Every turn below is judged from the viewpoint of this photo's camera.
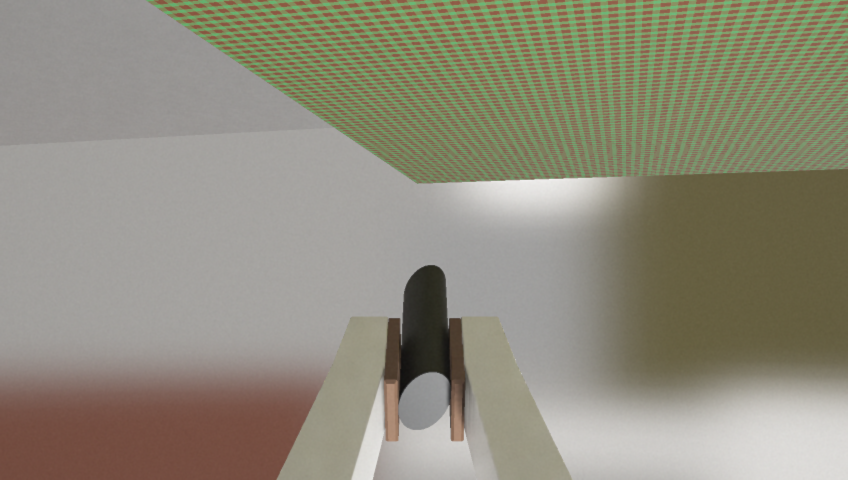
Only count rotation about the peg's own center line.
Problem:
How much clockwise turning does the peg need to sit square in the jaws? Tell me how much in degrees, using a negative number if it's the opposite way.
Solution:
-22
